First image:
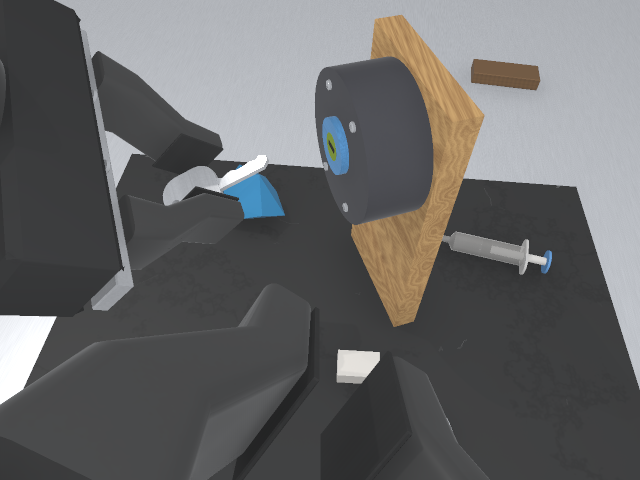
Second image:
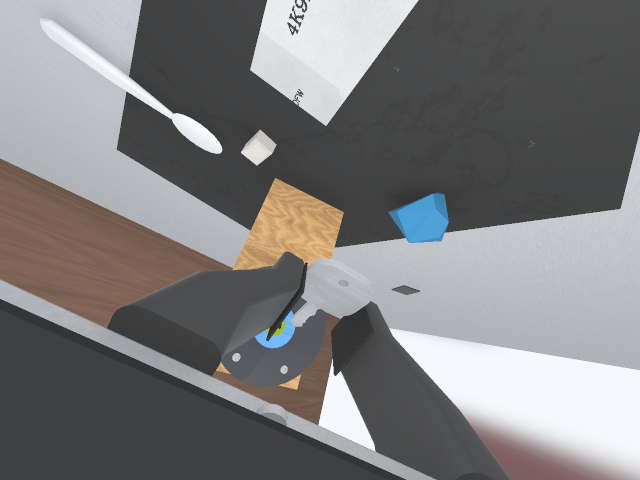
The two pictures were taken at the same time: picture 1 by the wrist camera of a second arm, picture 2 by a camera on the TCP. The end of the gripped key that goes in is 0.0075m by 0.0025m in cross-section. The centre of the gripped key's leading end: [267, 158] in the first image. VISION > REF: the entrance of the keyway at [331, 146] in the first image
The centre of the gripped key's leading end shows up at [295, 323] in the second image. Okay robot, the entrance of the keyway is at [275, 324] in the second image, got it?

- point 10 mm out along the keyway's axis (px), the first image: [311, 151]
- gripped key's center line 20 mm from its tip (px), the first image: [229, 178]
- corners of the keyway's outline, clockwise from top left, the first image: [328, 138], [334, 149], [334, 154], [328, 143]
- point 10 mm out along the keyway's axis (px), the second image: [278, 325]
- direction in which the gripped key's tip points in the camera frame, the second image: [-0.47, 0.60, 0.65]
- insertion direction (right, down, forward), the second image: [-0.40, 0.31, 0.87]
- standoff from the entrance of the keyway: 30 mm
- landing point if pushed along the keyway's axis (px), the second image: [281, 322]
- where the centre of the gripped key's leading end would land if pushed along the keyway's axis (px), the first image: [328, 145]
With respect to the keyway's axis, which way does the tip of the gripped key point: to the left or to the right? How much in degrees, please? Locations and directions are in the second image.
left, 6°
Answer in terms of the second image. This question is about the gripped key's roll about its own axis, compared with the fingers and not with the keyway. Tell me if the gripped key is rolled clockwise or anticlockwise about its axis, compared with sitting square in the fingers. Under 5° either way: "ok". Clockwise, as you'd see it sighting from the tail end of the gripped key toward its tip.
ok
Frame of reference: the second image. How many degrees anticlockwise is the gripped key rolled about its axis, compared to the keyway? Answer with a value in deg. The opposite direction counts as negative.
-10
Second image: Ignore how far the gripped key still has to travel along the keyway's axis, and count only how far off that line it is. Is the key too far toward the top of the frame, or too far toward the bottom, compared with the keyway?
Too far toward the top
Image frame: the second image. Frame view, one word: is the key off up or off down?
up
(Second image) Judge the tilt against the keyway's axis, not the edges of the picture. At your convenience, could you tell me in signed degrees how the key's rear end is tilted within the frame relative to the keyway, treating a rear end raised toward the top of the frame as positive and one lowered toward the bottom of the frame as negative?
+21°
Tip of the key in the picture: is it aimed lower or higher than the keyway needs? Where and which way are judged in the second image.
lower
